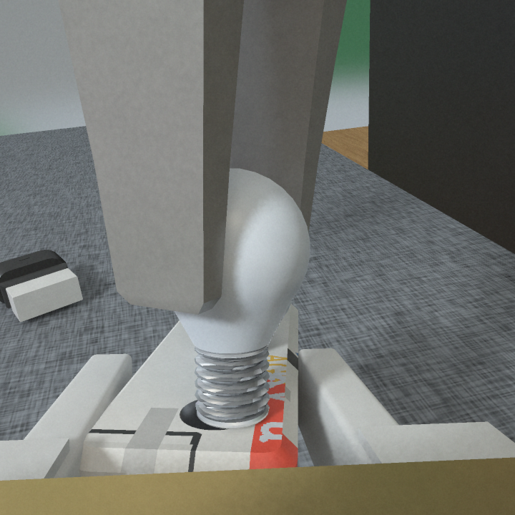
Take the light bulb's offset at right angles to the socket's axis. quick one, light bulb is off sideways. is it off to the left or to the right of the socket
to the right
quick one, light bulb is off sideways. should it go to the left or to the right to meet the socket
to the left
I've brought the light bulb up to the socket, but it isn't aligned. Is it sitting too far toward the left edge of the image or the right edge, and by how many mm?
The right edge, 2.4 mm
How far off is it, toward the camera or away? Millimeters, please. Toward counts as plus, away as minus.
+1.3 mm
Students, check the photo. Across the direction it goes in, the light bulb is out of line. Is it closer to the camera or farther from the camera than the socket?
Closer
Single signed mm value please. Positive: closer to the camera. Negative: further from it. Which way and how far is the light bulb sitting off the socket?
1.3
